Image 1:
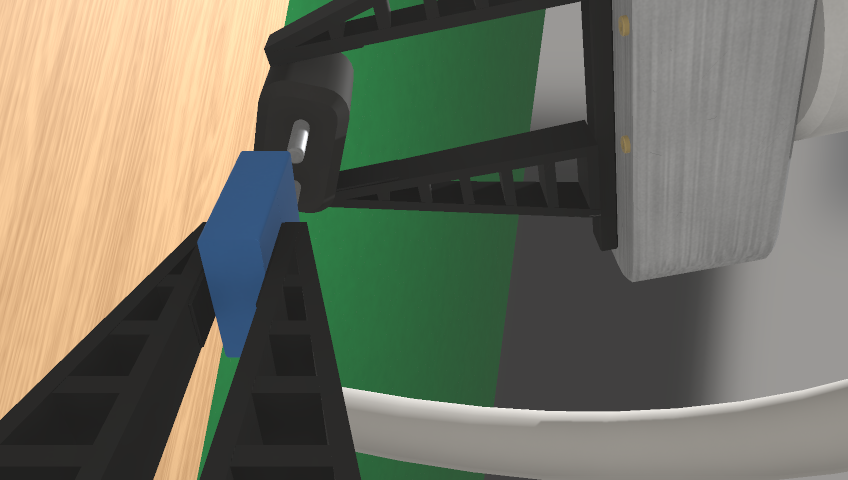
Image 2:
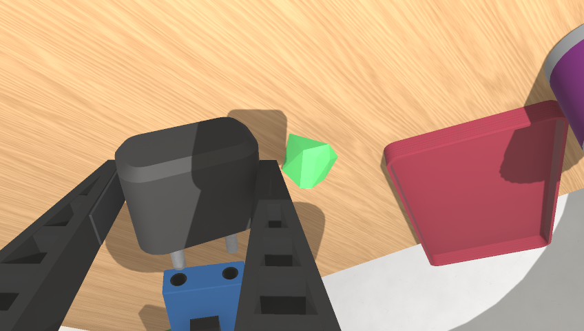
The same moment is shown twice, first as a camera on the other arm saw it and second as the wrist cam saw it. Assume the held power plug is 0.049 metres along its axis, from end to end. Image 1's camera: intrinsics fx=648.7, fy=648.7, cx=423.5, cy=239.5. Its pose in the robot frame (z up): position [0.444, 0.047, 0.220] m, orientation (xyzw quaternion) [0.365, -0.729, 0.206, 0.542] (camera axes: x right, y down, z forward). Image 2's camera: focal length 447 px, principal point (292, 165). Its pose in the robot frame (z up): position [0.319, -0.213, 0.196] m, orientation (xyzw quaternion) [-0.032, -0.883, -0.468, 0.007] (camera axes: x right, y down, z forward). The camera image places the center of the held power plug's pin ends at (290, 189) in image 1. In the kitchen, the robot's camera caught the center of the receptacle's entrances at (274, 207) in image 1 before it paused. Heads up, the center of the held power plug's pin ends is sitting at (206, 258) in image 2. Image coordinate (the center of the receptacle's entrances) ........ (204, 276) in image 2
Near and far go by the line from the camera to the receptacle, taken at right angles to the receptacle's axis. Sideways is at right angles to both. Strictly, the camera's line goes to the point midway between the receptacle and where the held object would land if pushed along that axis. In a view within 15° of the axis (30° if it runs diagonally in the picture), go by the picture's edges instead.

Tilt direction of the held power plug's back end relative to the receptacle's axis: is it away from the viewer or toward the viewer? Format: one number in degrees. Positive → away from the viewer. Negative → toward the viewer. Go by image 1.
-1
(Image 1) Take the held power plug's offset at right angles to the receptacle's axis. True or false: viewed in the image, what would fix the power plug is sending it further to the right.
False
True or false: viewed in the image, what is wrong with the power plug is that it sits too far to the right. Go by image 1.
True
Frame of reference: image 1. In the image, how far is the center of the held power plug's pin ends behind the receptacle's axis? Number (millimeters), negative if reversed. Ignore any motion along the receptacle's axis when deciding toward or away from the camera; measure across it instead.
1.2
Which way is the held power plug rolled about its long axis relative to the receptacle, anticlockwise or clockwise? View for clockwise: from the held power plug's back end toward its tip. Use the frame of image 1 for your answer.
Anticlockwise
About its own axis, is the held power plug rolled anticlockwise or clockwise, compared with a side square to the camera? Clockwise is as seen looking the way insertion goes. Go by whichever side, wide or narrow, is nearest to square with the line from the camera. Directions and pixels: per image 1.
Clockwise
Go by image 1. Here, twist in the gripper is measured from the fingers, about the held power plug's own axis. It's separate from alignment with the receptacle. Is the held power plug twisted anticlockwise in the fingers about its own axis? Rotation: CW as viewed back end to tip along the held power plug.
Yes
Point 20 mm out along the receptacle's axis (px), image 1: (288, 165)
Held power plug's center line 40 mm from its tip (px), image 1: (306, 117)
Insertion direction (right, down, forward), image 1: [0.00, 0.58, -0.81]
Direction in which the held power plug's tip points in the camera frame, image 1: [0.04, 0.61, -0.79]
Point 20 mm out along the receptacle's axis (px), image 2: (198, 238)
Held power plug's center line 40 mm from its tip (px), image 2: (190, 165)
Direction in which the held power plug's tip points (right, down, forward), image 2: [0.02, 0.82, 0.57]
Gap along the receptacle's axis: 11.4 mm
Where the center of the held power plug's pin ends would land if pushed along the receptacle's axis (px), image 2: (209, 279)
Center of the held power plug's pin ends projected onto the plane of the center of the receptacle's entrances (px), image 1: (282, 213)
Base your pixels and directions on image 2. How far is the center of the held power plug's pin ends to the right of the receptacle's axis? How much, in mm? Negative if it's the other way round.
1.8
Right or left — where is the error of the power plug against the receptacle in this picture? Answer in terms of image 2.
Right
